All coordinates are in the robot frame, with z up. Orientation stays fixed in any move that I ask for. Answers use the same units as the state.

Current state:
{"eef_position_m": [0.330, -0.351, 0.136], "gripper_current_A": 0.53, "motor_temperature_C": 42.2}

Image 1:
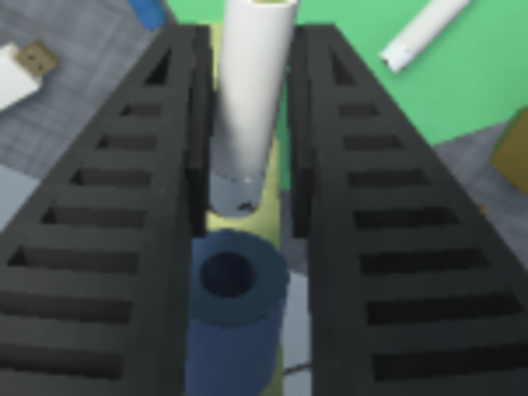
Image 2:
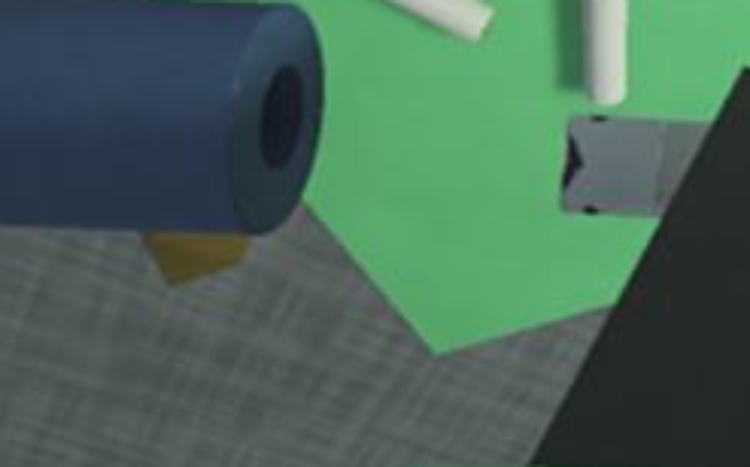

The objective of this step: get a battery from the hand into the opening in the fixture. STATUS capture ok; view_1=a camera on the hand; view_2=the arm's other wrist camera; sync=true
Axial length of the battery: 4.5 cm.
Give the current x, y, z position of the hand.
[0.330, -0.351, 0.136]
